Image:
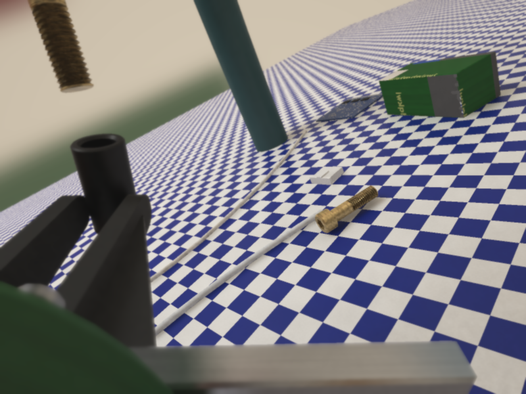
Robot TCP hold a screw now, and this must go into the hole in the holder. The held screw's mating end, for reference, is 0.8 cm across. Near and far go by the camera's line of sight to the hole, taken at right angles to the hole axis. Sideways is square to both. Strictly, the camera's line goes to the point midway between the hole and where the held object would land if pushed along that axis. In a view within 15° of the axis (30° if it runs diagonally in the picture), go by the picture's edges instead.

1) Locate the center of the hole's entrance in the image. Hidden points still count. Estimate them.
(97, 141)
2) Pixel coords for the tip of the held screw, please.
(77, 89)
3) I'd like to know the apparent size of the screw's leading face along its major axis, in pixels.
34
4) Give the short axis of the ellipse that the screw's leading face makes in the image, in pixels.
5
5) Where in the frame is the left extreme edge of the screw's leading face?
(60, 92)
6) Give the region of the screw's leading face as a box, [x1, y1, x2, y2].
[60, 85, 93, 92]
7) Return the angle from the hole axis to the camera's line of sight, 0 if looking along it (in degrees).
72
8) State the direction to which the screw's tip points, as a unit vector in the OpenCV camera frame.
[0.22, 0.94, 0.24]
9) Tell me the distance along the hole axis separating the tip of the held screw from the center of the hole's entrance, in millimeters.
11.5
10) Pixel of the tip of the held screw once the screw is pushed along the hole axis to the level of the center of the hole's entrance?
(89, 133)
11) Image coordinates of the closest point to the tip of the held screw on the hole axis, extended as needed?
(86, 94)
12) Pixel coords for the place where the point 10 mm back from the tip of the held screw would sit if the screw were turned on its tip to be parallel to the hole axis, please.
(66, 45)
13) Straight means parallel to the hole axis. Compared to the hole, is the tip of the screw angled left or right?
Right.
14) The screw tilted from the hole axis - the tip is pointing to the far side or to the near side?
Near side
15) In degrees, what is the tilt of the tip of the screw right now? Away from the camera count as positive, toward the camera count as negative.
-19°
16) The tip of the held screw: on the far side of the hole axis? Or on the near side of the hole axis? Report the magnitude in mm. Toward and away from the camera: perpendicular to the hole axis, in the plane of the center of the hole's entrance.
7.4 mm to the far side
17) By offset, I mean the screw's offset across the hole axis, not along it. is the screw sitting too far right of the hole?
no
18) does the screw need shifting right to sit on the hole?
yes
